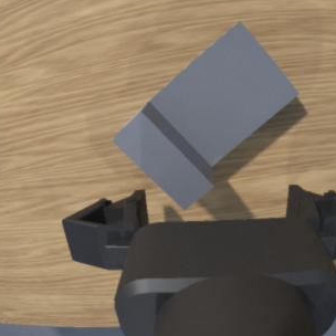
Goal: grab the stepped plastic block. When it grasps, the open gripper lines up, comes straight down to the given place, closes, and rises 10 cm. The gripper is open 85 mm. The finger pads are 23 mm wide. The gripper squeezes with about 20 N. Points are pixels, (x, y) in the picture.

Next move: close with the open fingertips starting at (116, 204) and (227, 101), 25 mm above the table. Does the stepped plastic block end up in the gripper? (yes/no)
yes
